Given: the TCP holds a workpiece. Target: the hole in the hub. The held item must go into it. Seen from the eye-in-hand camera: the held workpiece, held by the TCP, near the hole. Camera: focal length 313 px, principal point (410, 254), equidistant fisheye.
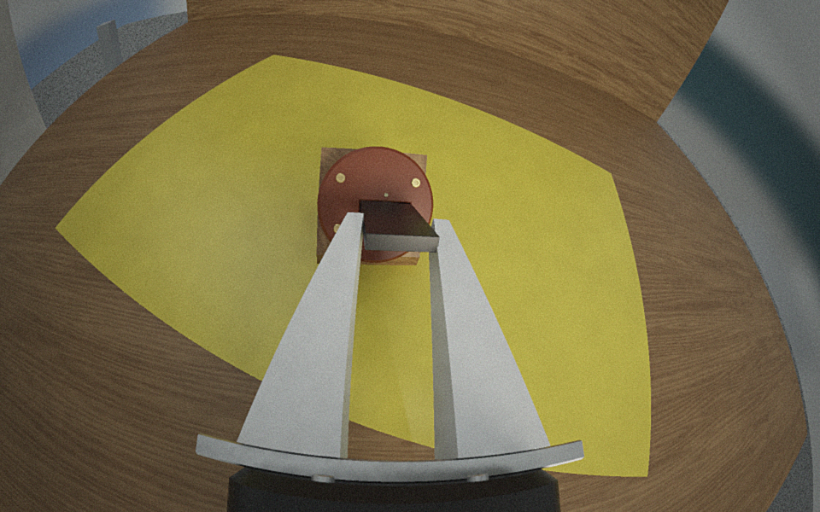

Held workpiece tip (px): (386, 208)
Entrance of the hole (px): (385, 207)
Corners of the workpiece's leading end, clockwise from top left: (361, 201), (411, 204), (410, 215), (360, 212)
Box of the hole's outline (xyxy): [359, 199, 410, 215]
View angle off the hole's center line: 9°
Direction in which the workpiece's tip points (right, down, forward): [-0.18, -0.36, 0.92]
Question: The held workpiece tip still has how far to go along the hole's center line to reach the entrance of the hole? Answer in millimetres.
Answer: Hard to tell from nearly end-on: roughly 0 to 11 mm. A side view would help.
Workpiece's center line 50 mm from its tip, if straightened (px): (407, 215)
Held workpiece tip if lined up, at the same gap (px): (386, 208)
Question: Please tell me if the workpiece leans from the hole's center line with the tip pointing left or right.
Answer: Right
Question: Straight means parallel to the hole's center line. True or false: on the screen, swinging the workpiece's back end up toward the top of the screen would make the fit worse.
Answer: False
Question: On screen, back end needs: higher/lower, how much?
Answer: Higher, 10°
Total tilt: 10°
